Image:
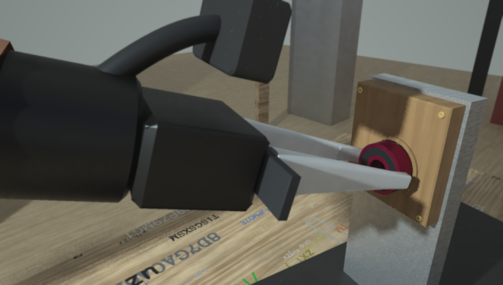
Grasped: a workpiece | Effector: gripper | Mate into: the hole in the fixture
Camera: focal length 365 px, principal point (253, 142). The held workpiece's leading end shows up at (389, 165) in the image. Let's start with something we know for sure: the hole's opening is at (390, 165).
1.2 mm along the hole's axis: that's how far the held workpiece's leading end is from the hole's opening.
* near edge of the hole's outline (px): (410, 158)
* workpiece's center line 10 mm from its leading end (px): (380, 168)
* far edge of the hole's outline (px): (372, 170)
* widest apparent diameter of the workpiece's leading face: 52 px
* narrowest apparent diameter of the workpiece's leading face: 39 px
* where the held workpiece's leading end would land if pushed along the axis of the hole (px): (390, 165)
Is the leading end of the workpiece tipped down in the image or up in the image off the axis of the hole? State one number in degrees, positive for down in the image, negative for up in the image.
0
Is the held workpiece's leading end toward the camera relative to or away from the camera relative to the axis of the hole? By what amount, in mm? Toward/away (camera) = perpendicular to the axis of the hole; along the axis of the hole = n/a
toward, 0.1 mm
